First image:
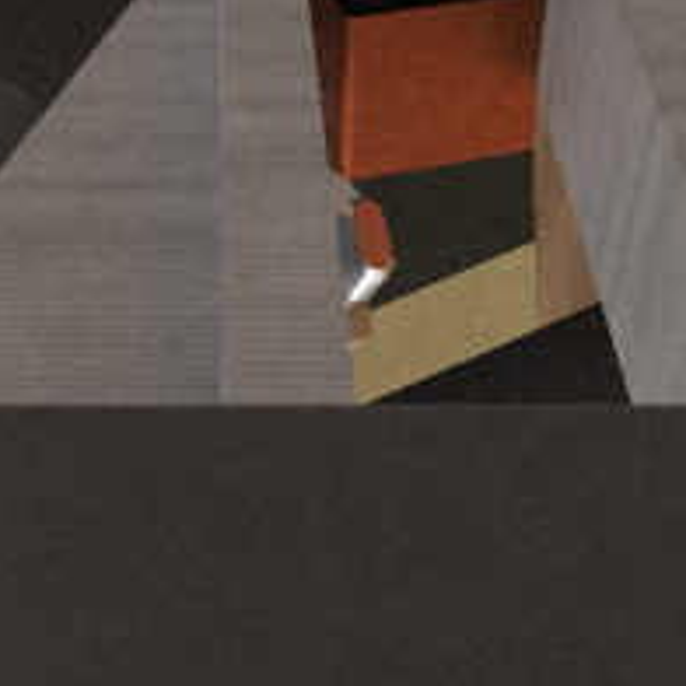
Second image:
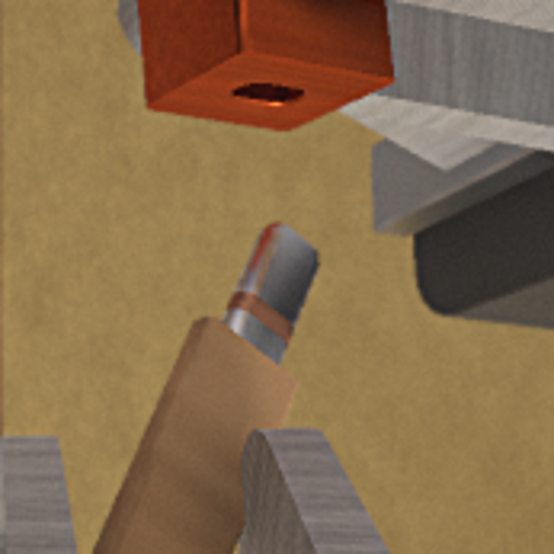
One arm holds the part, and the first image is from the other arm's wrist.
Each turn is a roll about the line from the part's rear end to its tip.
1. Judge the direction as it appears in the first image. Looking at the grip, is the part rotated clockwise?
No
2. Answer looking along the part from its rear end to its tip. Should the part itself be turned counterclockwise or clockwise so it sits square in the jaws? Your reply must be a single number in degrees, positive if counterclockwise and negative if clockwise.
31
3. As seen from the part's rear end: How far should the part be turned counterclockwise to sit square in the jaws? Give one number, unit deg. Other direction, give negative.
31
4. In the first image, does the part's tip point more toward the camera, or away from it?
Toward
